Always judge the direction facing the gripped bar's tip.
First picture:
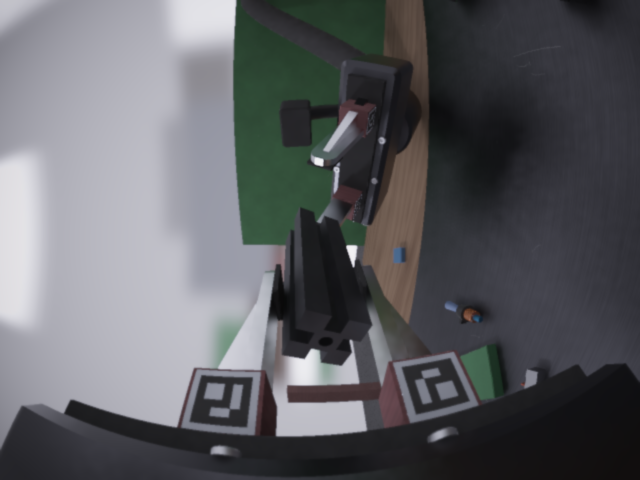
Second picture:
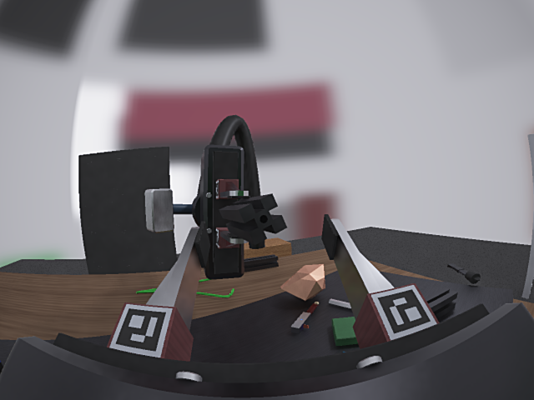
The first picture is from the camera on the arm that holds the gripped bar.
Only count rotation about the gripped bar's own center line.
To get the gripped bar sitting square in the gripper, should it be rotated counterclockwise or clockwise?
Clockwise
